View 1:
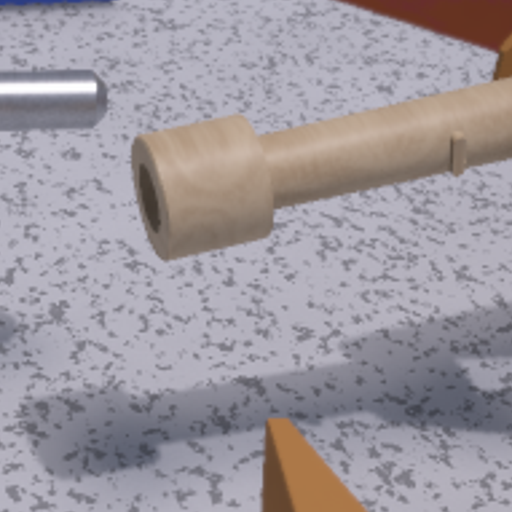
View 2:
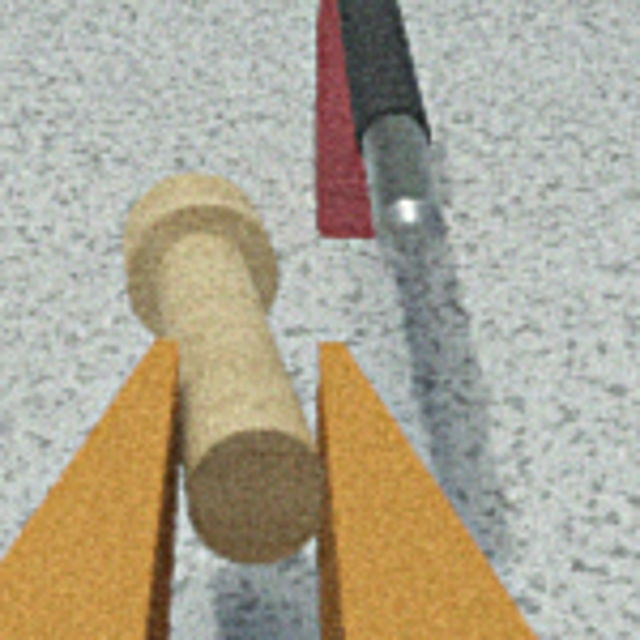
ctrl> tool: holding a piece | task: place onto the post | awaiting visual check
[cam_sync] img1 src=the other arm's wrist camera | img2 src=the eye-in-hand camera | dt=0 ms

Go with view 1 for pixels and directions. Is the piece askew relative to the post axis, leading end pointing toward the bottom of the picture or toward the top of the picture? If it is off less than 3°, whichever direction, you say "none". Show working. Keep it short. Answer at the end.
Leading end at [149, 198]
50 mm back along its center line: [478, 125]
If it were straight, that would be at [488, 188]
The difference has a component of 63.4 px toward the top of the picture
At about 6.92 px/mm, that's 63.4 / 6.92 = 9.2 mm
Its rear end leans asin(9.2 / 50) = 11° that way, so its leading end points toward the bottom of the picture
Final answer: Down

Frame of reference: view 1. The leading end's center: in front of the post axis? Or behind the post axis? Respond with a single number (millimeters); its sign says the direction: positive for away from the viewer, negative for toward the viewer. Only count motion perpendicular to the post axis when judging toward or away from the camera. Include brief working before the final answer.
View 1: leading end at [149, 198], post at [104, 99]
View 2: leading end at [193, 241], post at [412, 239]
Let g be the gap along the axis, d the offset away from view 1's camera, and s the offset downward in view 1
s ≈ 14.6 mm
In view 1 it looks 5.9 mm out along the axis: 0.98 g - 0.18 d + 0.01 s = 5.9
In view 2 it looks -26.9 mm across the axis (right is positive): 0.71 d - 0.7 s = -26.9
Solving: g = 1.6 mm, d = -23.5 mm
Final answer: -23.5
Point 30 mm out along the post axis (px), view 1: [291, 95]
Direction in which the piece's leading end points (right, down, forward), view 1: [-0.96, 0.20, -0.19]
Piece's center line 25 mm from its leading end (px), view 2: [210, 306]
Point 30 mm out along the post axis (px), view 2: [435, 357]
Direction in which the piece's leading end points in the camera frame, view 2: [-0.11, -0.14, 0.98]
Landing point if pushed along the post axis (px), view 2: [194, 235]
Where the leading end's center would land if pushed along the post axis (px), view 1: [137, 199]

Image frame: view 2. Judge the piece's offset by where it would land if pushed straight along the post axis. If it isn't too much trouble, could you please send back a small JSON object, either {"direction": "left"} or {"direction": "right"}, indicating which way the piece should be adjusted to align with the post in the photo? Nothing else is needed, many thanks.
{"direction": "right"}

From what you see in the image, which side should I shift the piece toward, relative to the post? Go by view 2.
The right

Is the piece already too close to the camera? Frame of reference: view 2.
Yes

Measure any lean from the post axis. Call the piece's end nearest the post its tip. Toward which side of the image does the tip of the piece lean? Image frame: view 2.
Left

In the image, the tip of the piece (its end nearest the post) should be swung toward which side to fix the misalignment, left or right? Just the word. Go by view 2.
right
